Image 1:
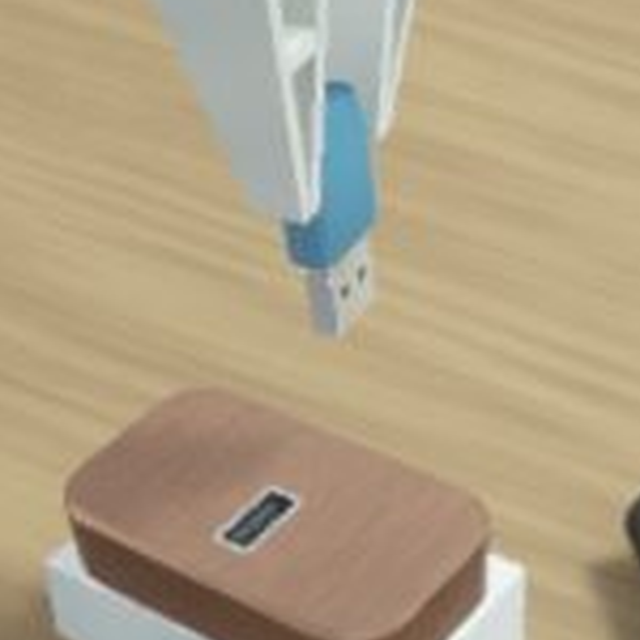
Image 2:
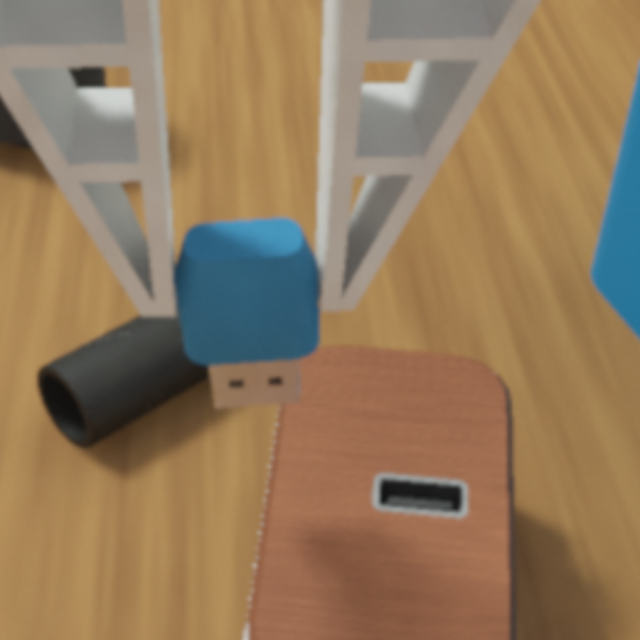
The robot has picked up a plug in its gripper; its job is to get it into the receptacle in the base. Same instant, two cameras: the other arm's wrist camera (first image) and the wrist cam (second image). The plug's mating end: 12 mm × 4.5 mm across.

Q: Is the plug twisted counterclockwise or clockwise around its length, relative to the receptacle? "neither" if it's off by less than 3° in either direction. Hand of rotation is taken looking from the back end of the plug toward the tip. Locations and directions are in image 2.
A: counterclockwise
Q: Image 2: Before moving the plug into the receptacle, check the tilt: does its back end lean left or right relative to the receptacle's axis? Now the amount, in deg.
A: 2° left
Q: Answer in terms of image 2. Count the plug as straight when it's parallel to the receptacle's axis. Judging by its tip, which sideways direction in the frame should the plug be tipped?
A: Left
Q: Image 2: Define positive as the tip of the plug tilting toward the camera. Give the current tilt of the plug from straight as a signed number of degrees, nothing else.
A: -5
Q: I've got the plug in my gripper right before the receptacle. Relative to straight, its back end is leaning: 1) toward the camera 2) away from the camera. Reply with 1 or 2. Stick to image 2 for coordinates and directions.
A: 1
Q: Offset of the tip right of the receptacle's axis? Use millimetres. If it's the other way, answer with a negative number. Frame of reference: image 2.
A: -25
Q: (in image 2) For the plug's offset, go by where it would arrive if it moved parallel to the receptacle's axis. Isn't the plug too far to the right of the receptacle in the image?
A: No
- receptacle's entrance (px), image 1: (258, 519)
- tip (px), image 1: (344, 315)
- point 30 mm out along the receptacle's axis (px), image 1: (233, 353)
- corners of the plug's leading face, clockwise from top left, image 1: (349, 294), (375, 297), (339, 338), (312, 334)
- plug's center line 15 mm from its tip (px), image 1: (331, 221)
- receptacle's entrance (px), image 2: (420, 495)
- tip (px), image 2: (257, 393)
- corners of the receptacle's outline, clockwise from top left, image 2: (380, 477), (462, 485), (462, 513), (378, 505)
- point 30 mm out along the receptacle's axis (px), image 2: (441, 365)
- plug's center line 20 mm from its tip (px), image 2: (248, 302)
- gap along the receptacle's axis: 21 mm
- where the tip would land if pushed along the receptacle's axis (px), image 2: (258, 482)
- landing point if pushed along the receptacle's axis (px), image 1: (353, 430)
